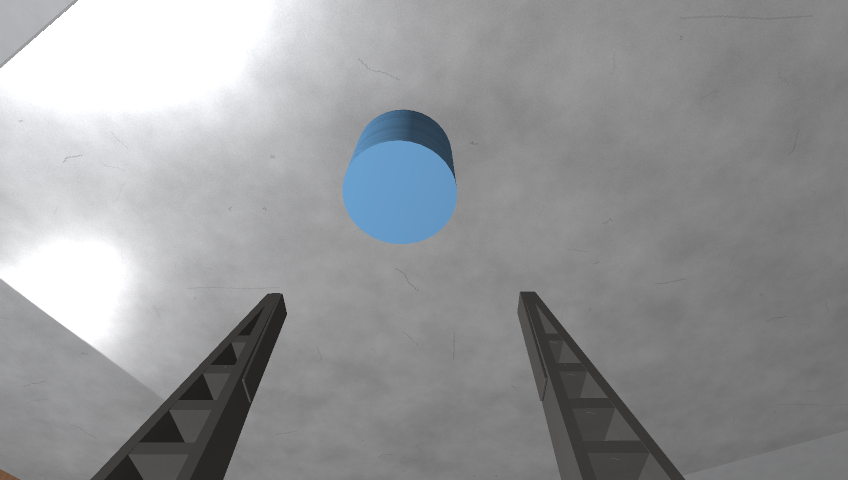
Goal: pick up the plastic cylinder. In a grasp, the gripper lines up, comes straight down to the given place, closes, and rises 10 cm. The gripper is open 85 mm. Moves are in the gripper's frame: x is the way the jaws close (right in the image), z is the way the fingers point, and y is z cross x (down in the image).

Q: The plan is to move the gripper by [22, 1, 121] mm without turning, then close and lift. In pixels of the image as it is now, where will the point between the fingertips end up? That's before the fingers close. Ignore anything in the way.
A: [447, 171]

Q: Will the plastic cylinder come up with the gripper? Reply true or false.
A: false
